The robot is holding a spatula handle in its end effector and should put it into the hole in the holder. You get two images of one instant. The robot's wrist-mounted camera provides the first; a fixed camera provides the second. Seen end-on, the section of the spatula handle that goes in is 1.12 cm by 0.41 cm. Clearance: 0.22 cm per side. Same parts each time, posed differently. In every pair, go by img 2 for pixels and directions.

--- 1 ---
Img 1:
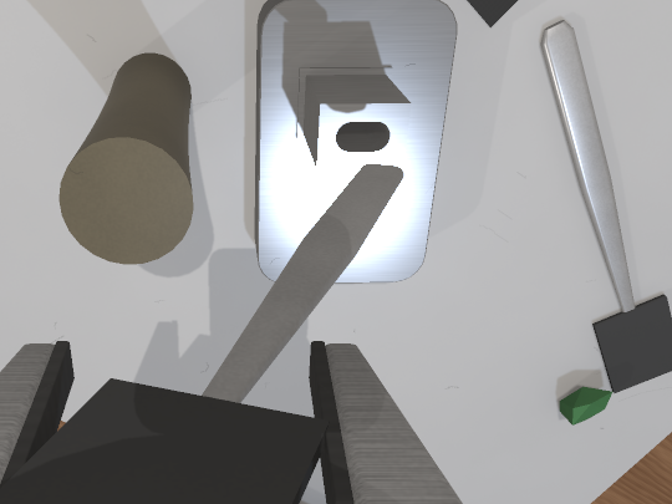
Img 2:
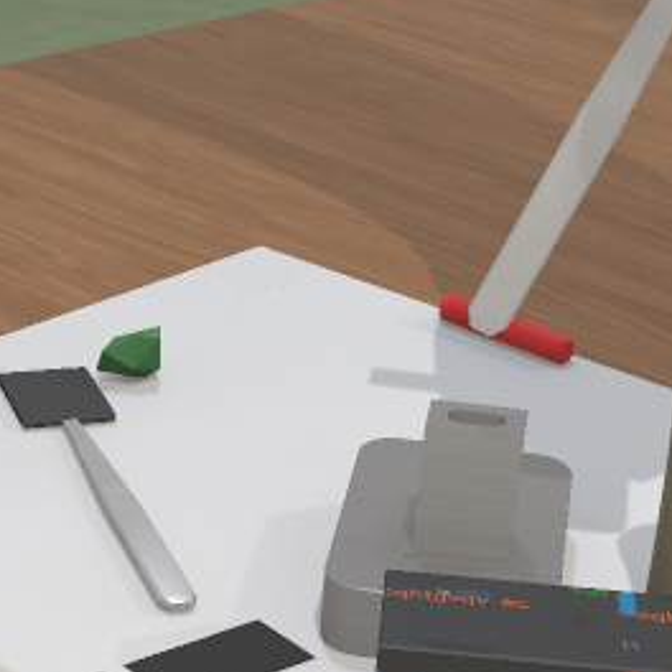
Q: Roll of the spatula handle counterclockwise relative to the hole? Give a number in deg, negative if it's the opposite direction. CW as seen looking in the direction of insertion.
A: 0
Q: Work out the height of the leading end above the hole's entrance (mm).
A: 24.0 mm

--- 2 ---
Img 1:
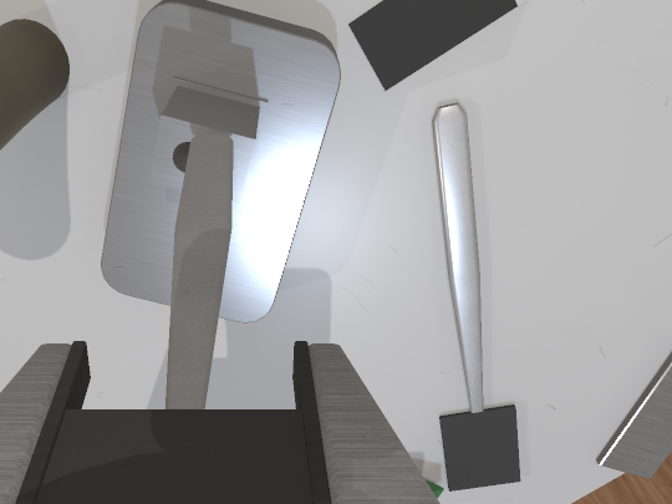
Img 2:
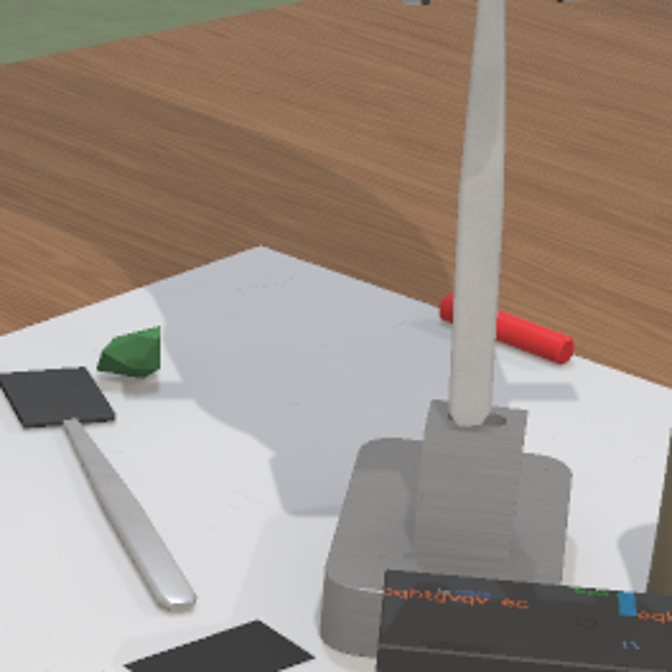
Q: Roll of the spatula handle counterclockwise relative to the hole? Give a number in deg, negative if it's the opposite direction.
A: 14
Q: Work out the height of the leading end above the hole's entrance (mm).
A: 1.2 mm

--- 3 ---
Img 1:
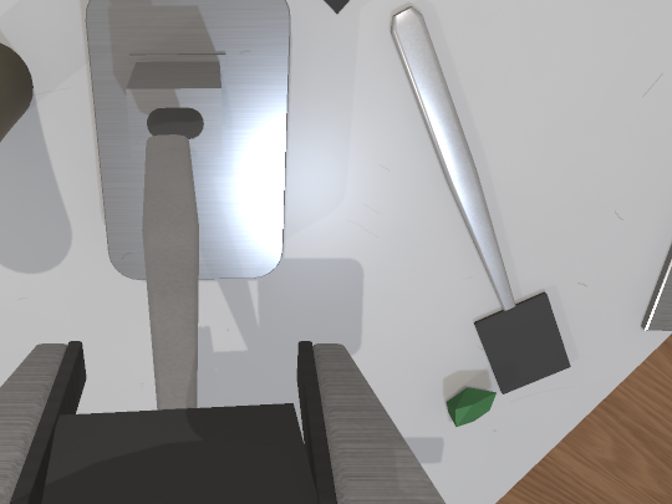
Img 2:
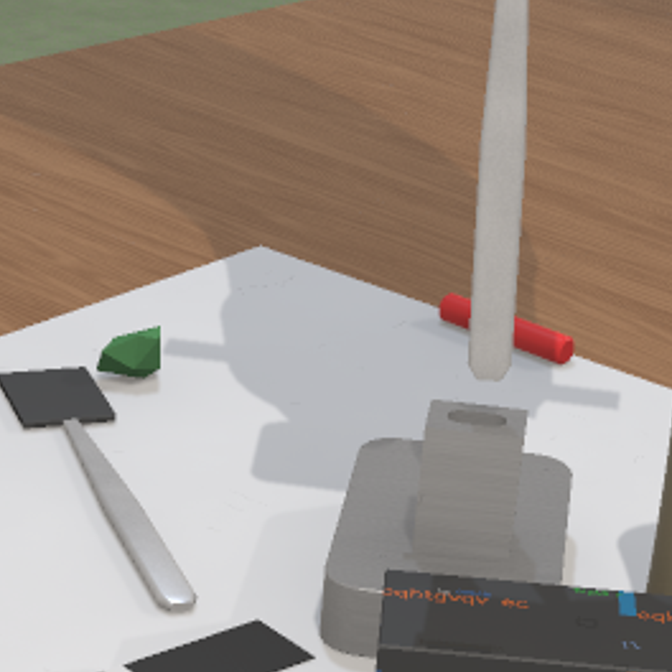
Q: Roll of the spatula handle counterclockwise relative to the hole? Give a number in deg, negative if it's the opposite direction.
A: 0
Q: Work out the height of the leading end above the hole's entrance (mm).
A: 10.9 mm

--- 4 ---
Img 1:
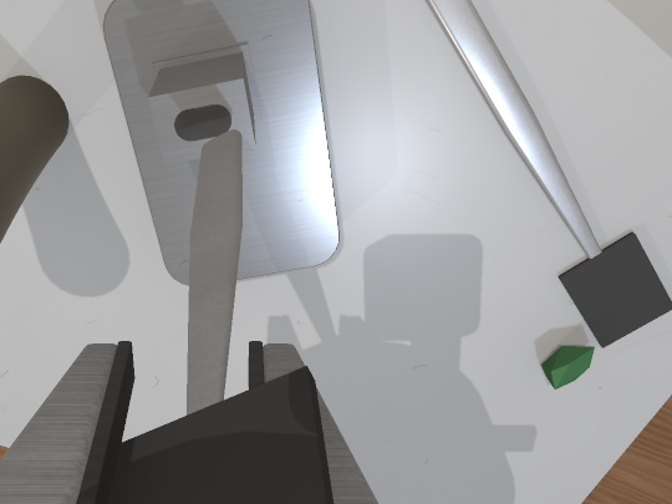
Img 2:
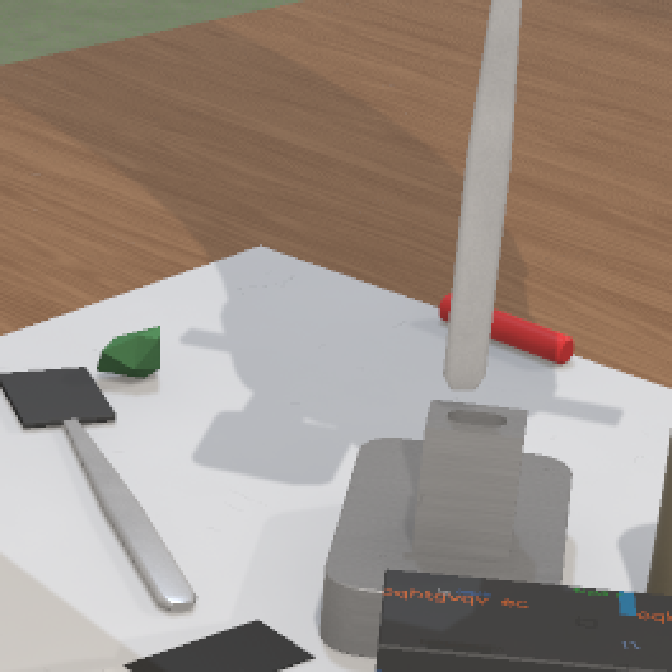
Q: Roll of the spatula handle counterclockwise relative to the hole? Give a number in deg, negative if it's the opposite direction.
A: 16
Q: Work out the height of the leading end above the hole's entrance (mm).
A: 6.4 mm

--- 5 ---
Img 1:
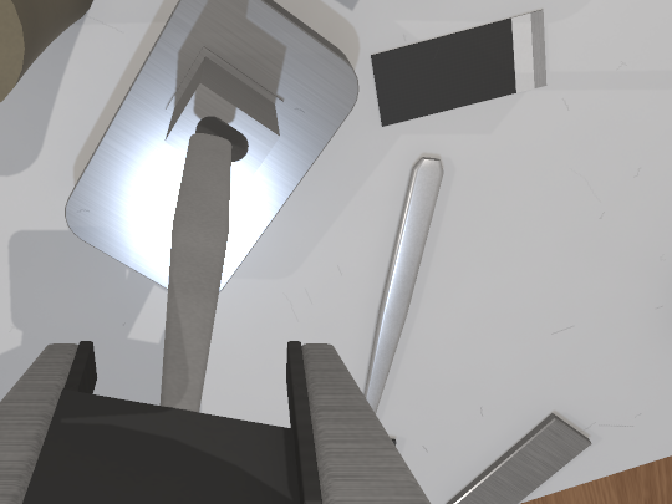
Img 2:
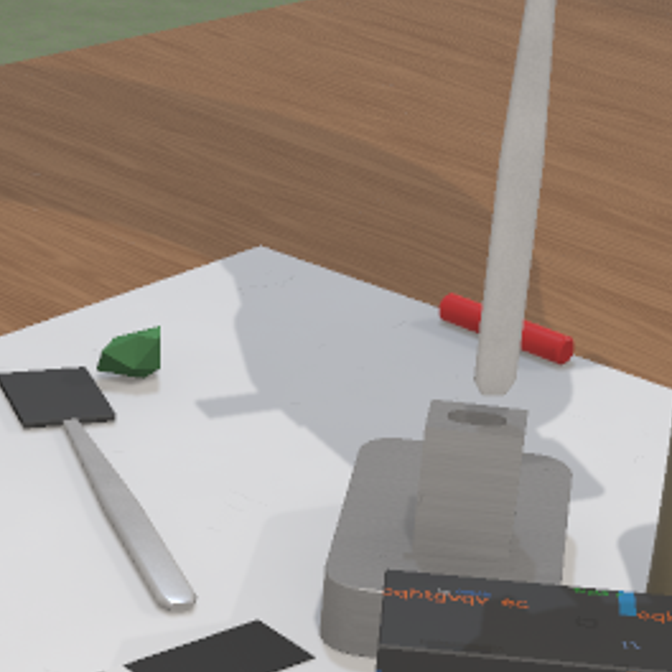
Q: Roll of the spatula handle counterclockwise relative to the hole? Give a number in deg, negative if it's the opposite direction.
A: 21
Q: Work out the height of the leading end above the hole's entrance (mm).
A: 7.5 mm

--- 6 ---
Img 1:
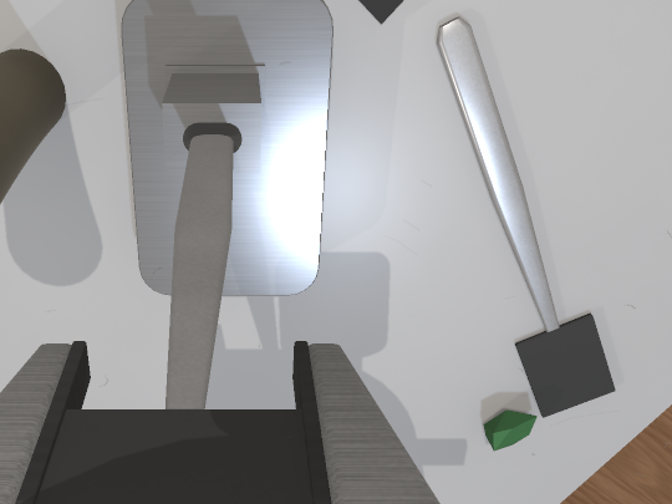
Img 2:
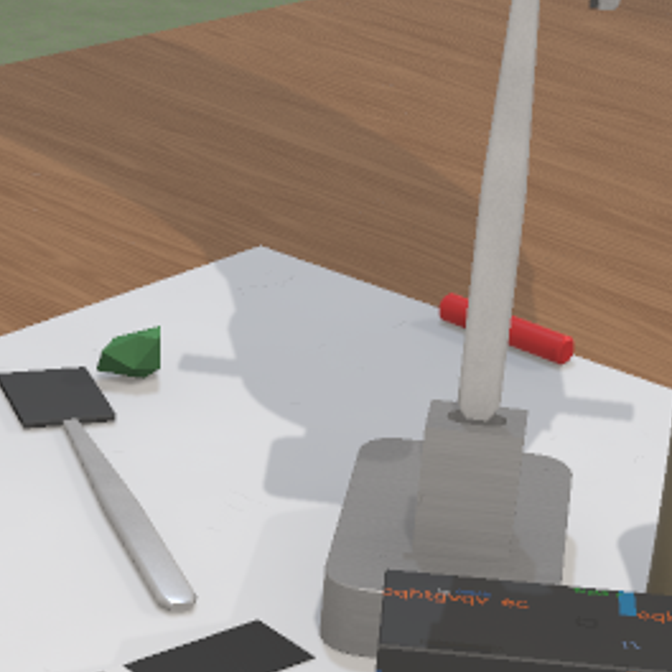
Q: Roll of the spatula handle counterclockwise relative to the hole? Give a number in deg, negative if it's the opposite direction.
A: 0
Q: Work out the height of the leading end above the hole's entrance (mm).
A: 0.2 mm
